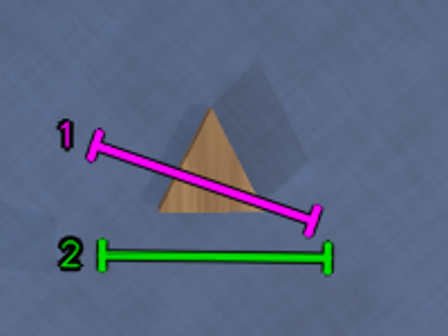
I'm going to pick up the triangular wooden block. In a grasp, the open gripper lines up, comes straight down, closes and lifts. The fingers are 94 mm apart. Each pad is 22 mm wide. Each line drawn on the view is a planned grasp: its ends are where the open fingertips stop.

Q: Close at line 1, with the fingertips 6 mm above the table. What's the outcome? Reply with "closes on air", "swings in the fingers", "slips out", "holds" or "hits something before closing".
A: holds
